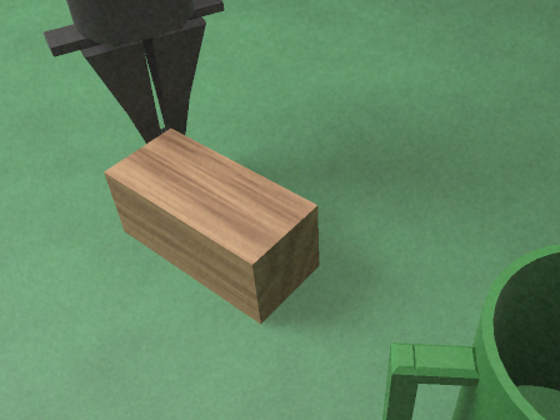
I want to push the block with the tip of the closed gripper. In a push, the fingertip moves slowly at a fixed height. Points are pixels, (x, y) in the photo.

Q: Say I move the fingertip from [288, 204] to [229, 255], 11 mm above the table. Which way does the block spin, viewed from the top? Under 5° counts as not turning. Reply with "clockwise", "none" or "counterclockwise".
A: clockwise
